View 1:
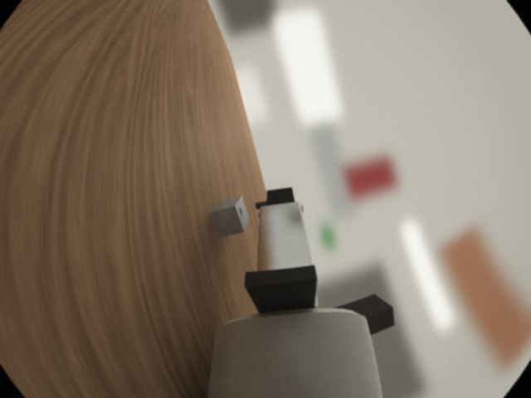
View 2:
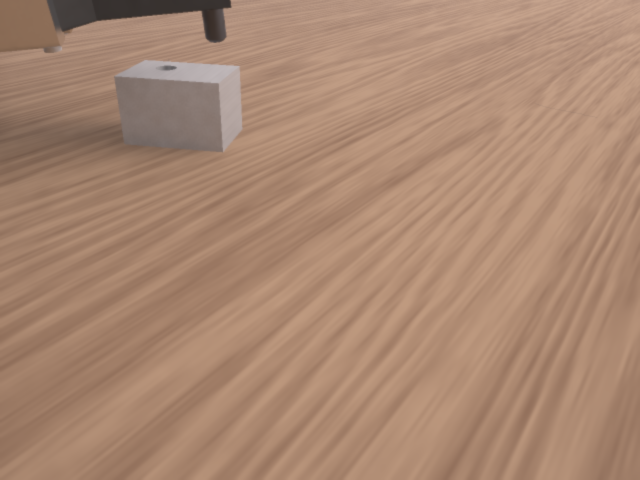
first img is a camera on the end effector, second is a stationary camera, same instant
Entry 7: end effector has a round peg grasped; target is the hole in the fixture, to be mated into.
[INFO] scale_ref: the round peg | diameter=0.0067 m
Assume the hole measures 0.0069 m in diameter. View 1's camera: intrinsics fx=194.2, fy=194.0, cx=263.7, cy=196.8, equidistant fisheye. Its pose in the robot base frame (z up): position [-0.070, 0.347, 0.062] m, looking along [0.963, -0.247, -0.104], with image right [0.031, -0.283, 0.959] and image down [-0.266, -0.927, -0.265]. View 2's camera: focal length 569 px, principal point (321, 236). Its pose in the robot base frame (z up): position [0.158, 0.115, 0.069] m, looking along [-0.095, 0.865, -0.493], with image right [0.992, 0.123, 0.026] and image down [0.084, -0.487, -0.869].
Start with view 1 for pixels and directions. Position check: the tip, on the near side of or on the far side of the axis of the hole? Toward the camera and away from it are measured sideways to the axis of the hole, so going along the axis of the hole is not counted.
far side
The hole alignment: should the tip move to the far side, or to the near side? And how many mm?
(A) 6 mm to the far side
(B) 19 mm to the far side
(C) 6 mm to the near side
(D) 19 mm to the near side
D
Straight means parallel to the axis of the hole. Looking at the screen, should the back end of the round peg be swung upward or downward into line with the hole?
upward
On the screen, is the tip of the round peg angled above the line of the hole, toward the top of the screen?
Yes
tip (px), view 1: (255, 206)
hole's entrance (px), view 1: (240, 211)
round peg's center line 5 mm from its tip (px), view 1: (260, 205)
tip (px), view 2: (216, 40)
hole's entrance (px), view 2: (166, 68)
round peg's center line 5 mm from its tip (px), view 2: (214, 24)
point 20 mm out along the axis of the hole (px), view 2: (159, 3)
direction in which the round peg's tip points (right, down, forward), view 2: [0.03, 0.80, 0.60]
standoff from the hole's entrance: 11 mm
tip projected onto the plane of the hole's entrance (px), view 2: (218, 74)
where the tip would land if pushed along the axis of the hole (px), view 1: (245, 208)
